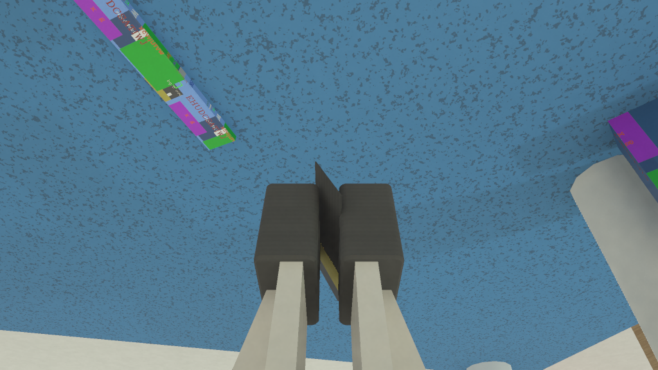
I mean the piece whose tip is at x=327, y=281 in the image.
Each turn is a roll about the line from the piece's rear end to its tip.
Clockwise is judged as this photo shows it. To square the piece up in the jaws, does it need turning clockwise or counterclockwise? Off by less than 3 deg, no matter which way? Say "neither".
clockwise
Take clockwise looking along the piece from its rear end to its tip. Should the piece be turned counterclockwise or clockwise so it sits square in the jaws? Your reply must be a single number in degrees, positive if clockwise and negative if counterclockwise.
24.4
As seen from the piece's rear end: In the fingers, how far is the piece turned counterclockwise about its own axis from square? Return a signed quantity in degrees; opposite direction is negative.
24.4
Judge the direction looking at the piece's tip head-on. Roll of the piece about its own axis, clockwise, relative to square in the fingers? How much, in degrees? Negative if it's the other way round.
24.4
